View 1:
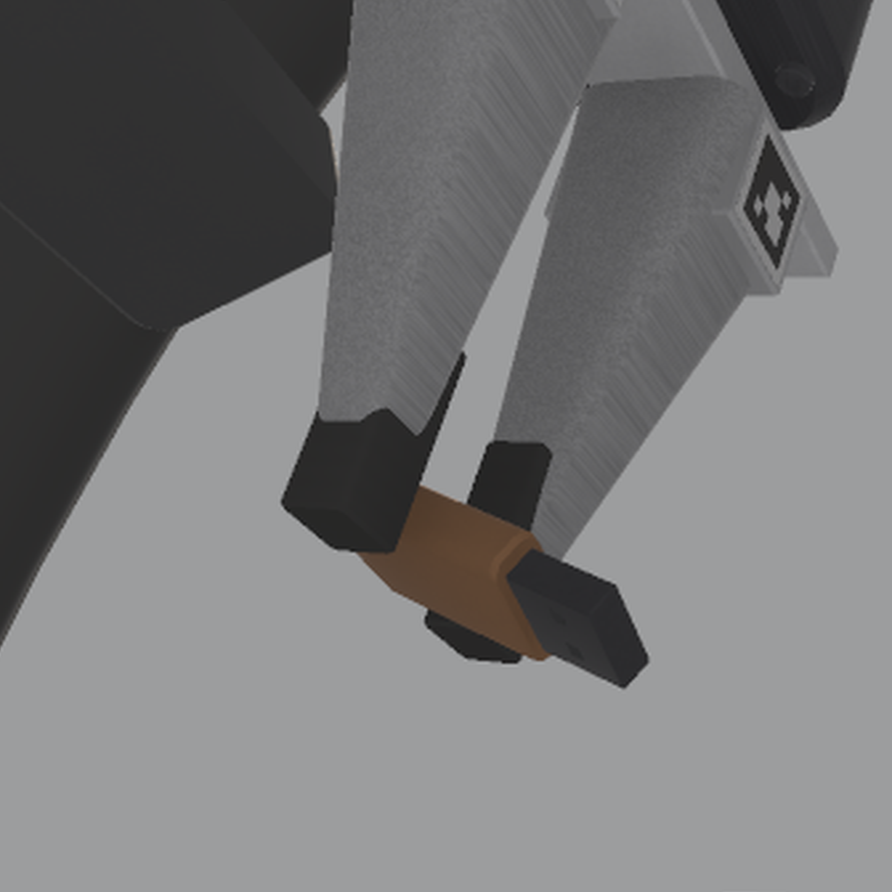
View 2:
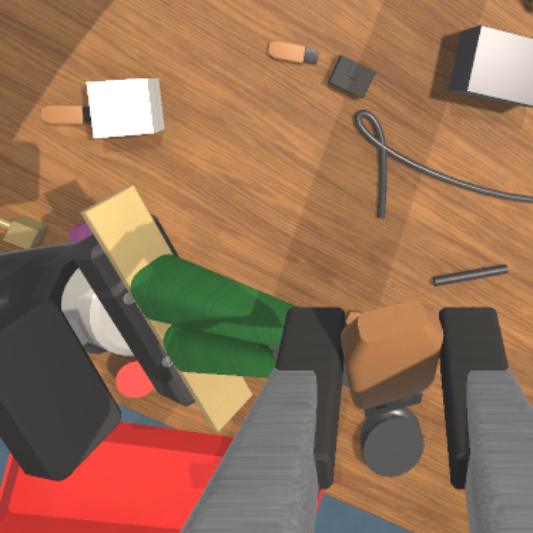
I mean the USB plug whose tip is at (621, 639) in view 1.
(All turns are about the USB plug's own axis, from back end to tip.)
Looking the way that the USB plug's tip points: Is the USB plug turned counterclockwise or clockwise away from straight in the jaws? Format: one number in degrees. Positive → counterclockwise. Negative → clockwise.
+15
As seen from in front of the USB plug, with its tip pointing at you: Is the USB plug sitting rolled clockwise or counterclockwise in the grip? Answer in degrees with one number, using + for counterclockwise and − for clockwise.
-15
